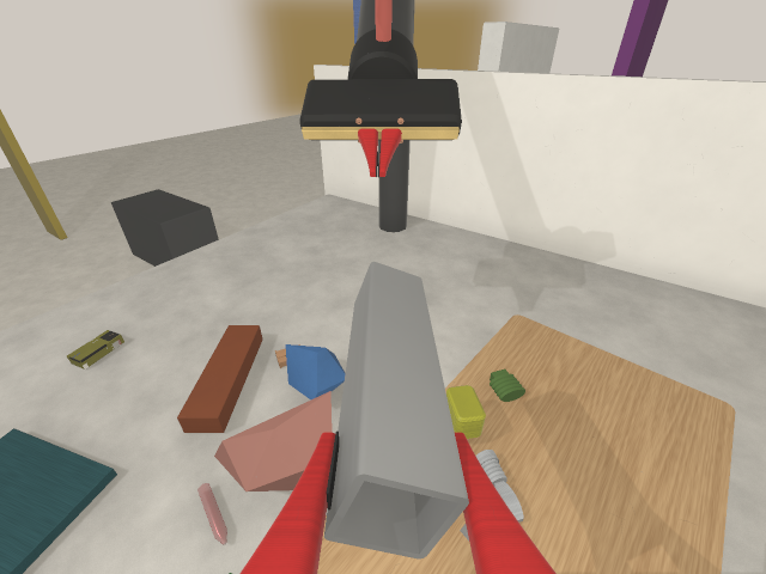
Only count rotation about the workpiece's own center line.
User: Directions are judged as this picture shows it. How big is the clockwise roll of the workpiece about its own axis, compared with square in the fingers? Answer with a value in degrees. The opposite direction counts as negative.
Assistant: 21
